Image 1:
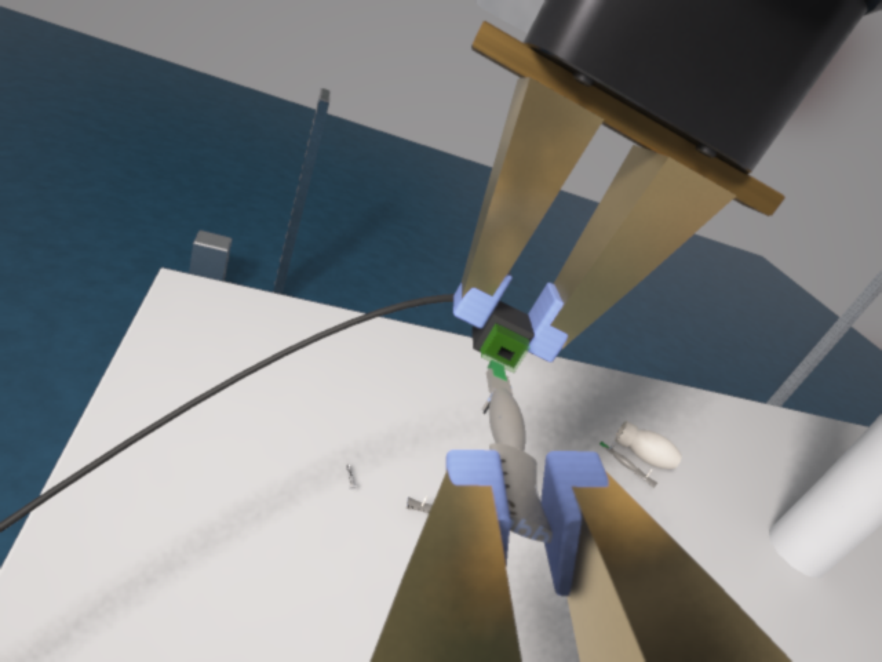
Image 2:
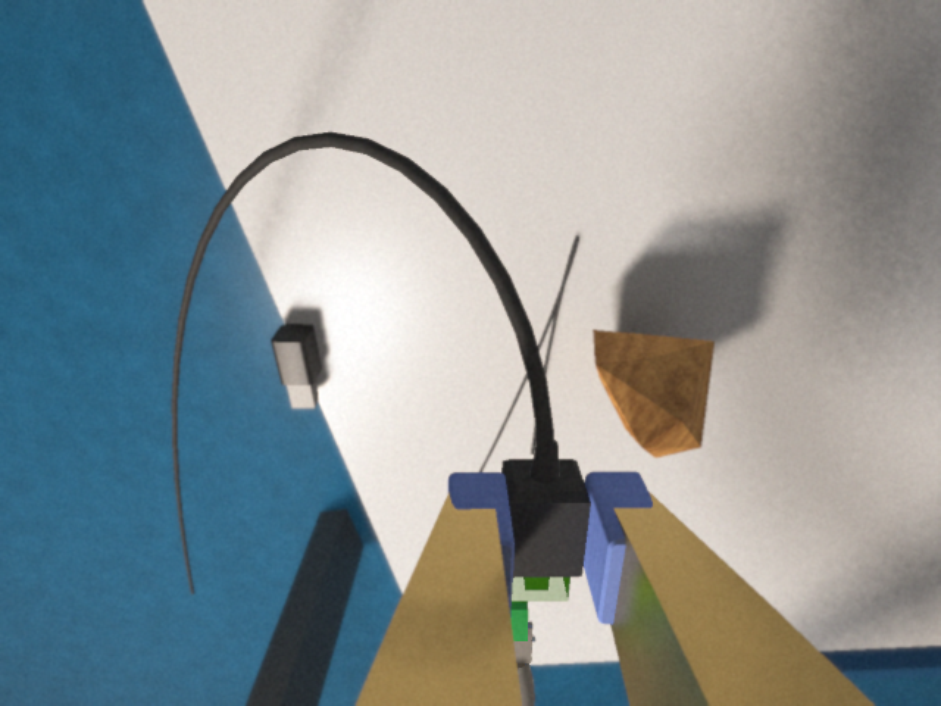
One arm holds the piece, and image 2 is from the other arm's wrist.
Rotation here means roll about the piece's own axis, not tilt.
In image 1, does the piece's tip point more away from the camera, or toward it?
Away

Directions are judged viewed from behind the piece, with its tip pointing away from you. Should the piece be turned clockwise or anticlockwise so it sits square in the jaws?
Anticlockwise
